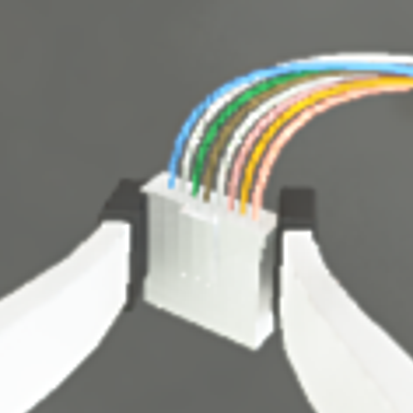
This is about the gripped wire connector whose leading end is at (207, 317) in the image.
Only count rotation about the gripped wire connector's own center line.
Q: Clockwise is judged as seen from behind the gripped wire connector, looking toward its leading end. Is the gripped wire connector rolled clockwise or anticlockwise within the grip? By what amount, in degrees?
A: 29.4° clockwise
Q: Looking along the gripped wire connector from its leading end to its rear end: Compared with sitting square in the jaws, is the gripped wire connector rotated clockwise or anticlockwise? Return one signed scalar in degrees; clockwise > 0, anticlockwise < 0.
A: -29.4
